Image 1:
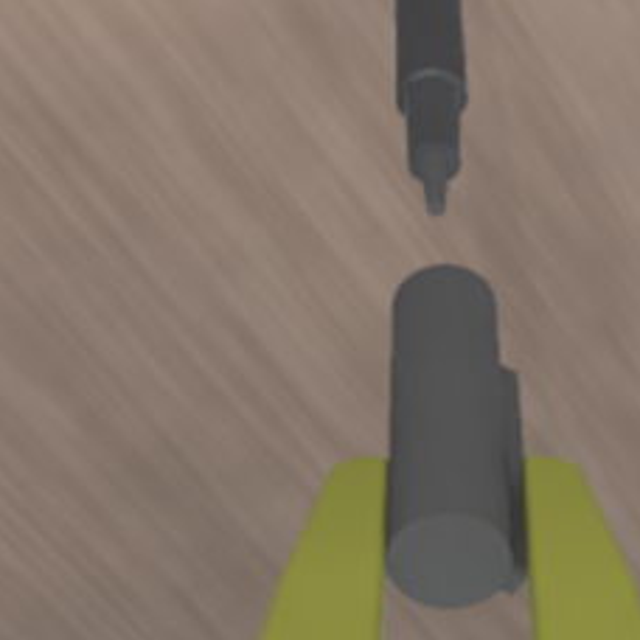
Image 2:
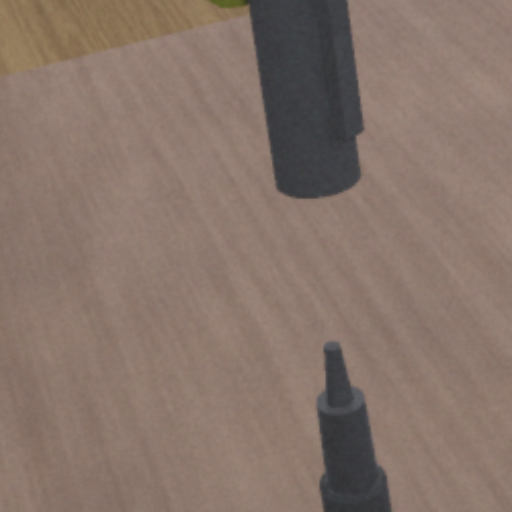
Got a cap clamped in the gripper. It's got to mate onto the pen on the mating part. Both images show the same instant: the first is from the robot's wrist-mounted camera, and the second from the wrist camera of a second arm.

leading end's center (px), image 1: (444, 305)
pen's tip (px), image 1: (436, 209)
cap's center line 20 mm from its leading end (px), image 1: (446, 427)
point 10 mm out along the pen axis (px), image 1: (438, 263)
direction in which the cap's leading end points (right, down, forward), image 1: [0.00, -0.45, 0.89]
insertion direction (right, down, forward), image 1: [-0.02, -0.54, 0.84]
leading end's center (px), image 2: (318, 181)
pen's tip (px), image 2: (331, 345)
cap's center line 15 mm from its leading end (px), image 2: (303, 75)
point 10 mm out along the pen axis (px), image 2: (322, 282)
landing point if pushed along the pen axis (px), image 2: (340, 324)
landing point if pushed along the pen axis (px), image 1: (438, 176)
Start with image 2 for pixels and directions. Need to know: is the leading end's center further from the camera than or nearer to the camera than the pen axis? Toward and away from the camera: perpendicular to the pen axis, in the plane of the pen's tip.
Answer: further
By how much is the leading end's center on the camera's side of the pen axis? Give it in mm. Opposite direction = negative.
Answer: -5
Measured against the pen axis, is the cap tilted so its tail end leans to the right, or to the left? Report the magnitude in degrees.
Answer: 1° right
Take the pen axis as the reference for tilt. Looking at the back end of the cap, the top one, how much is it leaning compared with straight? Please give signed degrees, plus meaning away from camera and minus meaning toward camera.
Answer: +6°
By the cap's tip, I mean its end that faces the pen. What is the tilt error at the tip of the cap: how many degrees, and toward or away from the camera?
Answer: 6° toward the camera
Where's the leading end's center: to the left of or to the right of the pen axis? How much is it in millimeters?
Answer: 2 mm right
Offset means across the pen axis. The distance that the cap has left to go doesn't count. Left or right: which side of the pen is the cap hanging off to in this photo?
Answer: right
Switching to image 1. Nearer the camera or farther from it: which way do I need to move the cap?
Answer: Farther from it.
